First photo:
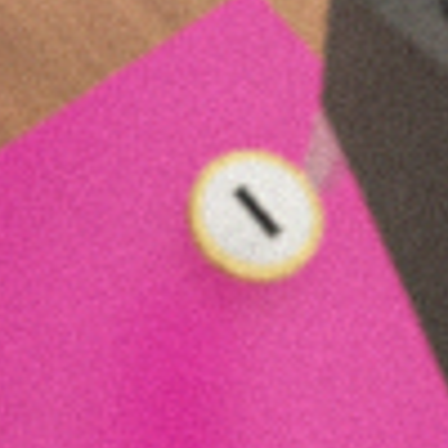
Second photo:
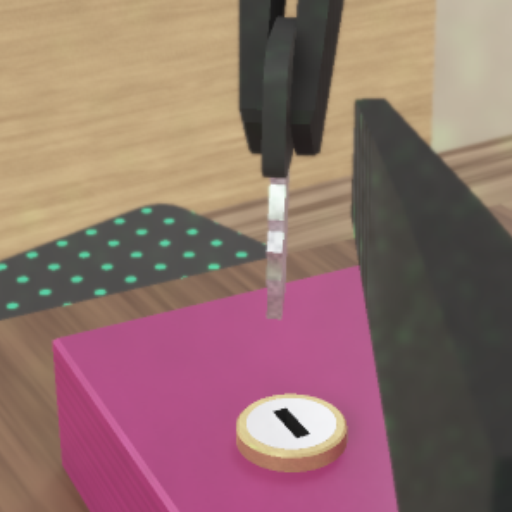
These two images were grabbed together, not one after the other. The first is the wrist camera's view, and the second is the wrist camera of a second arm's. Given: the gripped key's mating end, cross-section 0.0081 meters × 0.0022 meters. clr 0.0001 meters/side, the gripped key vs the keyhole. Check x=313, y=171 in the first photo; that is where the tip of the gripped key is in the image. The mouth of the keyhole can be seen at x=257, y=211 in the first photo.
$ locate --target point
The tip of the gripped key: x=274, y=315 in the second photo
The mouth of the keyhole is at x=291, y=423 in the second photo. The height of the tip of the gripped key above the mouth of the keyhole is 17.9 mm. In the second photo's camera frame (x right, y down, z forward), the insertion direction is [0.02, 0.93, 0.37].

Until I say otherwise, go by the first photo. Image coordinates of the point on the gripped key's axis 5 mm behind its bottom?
x=322, y=155

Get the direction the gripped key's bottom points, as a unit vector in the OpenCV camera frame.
[-0.01, 0.46, 0.89]

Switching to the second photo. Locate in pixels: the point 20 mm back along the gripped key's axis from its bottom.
x=278, y=195

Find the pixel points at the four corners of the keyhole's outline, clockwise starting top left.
x=272, y=411, x=286, y=407, x=310, y=434, x=296, y=438

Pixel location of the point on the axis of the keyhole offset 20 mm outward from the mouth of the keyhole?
x=290, y=309

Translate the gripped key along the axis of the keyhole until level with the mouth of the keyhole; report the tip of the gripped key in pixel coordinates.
x=275, y=415

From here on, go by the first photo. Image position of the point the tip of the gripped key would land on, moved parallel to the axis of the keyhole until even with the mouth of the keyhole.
x=278, y=224

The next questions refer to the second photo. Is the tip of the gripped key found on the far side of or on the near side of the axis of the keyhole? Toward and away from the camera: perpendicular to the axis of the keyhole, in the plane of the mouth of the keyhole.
Far side

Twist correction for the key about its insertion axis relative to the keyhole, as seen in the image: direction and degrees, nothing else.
counterclockwise 33.1°

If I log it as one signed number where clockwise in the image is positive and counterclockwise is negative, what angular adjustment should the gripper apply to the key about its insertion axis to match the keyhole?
-33.1°
